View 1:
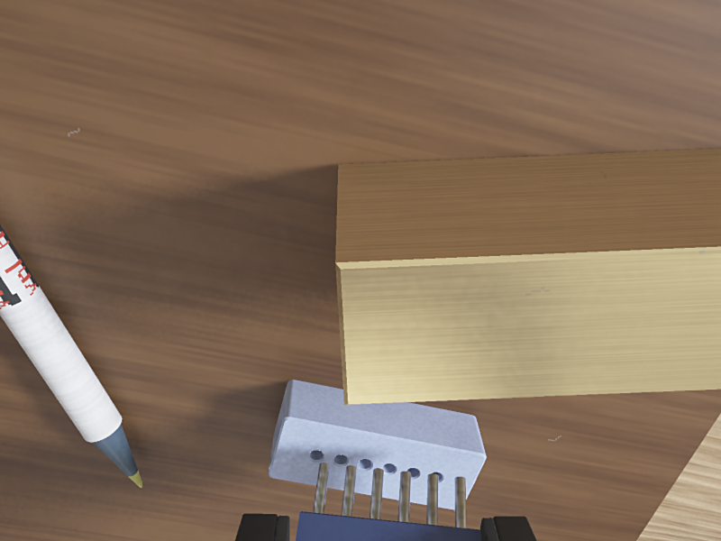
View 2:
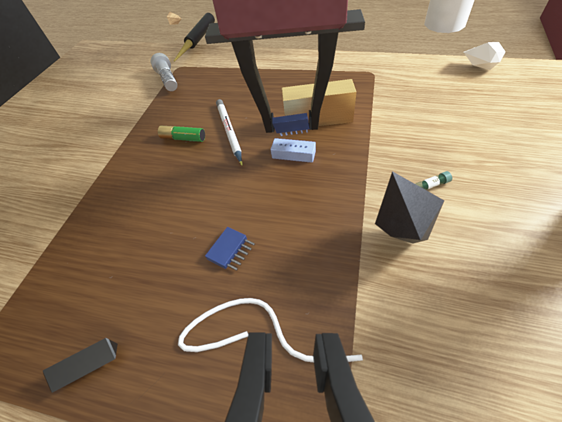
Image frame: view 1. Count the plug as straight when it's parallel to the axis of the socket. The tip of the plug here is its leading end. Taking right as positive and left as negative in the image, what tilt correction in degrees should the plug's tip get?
-8°
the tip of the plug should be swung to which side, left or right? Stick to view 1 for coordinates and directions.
left
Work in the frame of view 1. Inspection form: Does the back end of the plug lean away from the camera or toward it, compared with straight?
The back end leans 22° away from the camera.
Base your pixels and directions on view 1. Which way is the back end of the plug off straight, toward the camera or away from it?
Away from the camera, by 22°.
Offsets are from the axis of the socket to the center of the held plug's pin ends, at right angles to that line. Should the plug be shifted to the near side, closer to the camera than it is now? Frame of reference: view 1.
No
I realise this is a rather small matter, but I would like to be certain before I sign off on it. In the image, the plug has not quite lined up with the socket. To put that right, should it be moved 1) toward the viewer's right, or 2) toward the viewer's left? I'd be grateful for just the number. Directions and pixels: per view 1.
2
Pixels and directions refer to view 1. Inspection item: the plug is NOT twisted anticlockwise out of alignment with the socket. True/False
False
